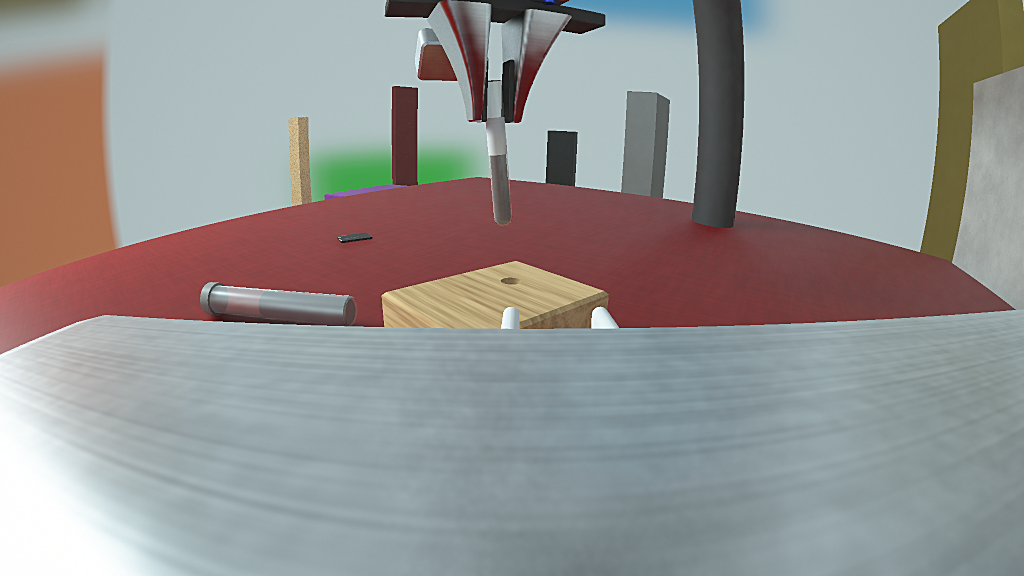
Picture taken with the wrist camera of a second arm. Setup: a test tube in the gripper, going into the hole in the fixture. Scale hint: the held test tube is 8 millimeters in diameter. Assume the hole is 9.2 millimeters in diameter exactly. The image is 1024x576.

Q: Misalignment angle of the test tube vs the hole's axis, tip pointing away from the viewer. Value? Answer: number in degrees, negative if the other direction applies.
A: 2
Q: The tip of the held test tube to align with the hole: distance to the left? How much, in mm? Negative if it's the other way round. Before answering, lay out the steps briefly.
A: Tip at (503, 225), hole at (511, 281)
Gap along the axis ≈ 22.7 mm
Pushed straight in, it lands at (502, 274)
Its miss has a component of 8.5 px to the left
Scale that way ≈ 2.22 px/mm
Offset = 8.5 / 2.22 = 3.8 mm
Answer: -3.8
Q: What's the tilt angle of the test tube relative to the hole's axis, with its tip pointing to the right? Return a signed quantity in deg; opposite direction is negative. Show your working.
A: Tip at (503, 225)
50 mm back along its center line: (494, 113)
If it were straight, that would be at (506, 112)
The difference has a component of 12.3 px to the left
At about 2.36 px/mm, that's 12.3 / 2.36 = 5.2 mm
Its rear end leans asin(5.2 / 50) = 6° that way, so its tip points to the right
Answer: 6
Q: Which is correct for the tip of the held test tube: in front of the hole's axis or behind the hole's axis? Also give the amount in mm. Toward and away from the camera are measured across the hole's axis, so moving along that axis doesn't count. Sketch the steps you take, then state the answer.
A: Tip at (503, 225), hole at (511, 281)
Gap along the axis ≈ 22.7 mm
Pushed straight in, it lands at (502, 274)
Its miss has a component of 6.7 px away from the viewer
Scale that way ≈ 0.72 px/mm
Offset = 6.7 / 0.72 = 9.3 mm
Answer: behind, 9.3 mm
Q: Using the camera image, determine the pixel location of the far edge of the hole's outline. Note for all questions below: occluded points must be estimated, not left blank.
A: (511, 277)
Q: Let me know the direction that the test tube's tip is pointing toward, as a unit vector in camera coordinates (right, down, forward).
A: [0.08, 0.92, 0.38]
